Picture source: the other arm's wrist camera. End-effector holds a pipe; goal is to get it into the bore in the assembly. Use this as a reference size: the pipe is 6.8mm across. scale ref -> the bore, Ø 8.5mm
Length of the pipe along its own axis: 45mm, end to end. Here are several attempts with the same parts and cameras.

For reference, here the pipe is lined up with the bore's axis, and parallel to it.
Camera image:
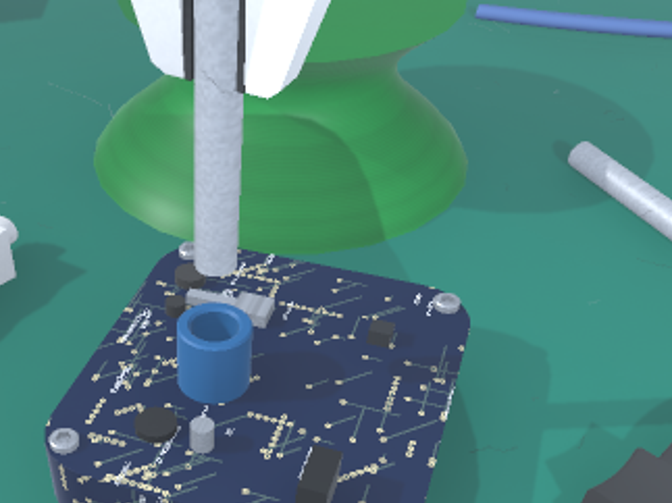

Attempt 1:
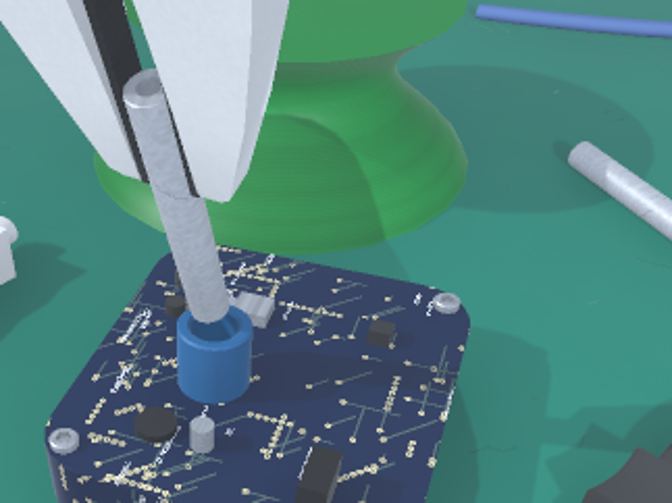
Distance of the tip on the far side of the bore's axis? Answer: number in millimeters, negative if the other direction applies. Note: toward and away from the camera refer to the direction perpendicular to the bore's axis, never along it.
2

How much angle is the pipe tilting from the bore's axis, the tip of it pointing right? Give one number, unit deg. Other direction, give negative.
10
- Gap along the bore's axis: 3 mm
